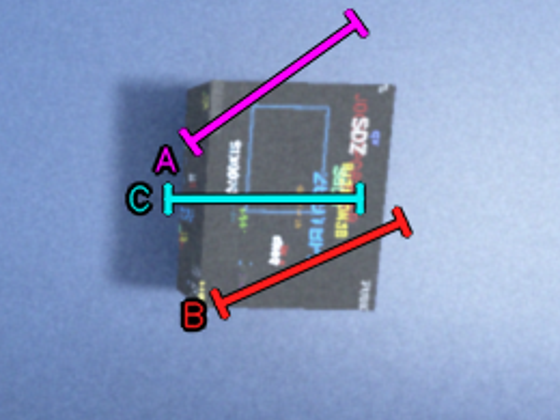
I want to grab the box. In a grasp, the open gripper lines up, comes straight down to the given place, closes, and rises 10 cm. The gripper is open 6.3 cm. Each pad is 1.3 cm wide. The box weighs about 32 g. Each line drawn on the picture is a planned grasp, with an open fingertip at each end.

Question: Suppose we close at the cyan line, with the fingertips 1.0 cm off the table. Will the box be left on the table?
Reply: No
